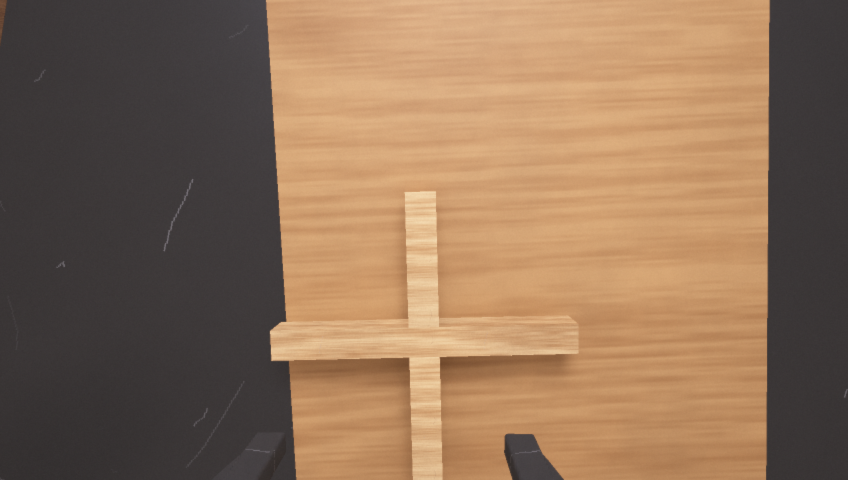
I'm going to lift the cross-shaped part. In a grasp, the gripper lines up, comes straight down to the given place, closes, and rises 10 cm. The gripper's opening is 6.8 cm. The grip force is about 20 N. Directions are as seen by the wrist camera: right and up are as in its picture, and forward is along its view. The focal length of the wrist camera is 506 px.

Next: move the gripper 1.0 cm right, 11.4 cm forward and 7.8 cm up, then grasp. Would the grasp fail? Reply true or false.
false
